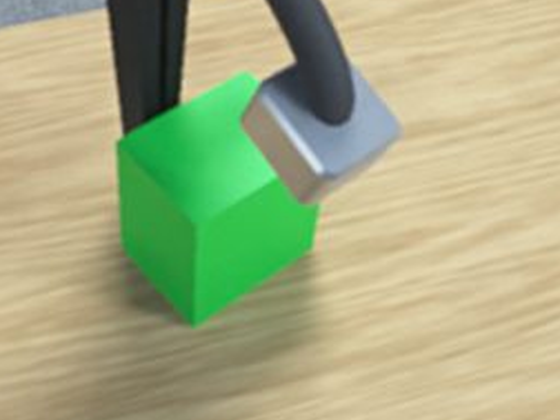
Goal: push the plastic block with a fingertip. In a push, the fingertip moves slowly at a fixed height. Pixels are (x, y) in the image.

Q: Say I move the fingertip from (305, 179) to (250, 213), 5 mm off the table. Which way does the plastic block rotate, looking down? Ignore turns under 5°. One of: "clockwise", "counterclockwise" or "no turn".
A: no turn
